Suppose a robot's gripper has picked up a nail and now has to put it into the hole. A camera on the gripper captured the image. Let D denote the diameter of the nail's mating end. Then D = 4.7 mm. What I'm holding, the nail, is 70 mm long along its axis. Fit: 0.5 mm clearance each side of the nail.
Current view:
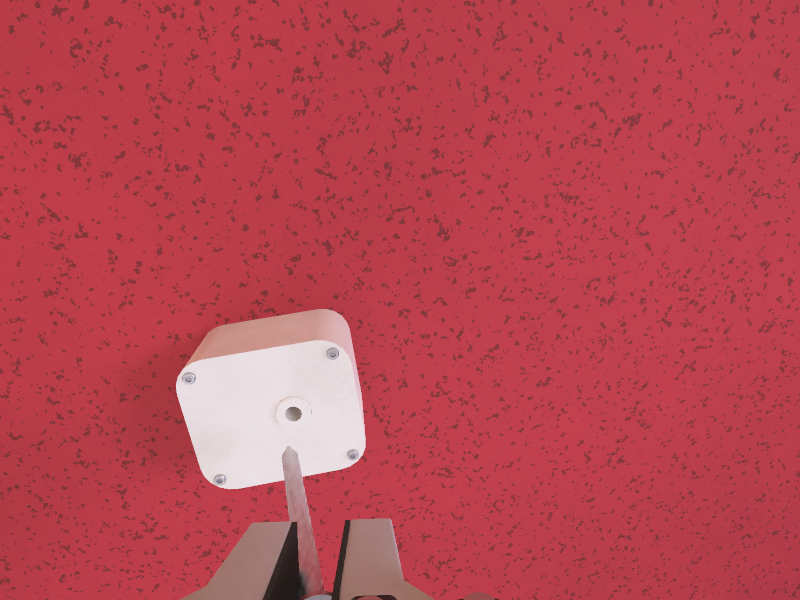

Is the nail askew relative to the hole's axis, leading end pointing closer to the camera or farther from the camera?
farther

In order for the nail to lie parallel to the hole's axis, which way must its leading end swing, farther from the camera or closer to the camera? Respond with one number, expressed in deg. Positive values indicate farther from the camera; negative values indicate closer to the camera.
-10.1

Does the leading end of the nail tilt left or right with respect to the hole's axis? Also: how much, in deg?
left, 8.0°

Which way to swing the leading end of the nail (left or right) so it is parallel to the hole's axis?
right
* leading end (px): (288, 446)
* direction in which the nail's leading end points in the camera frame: [-0.28, -0.16, 0.95]
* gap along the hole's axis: 18.2 mm
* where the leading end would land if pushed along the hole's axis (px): (293, 415)
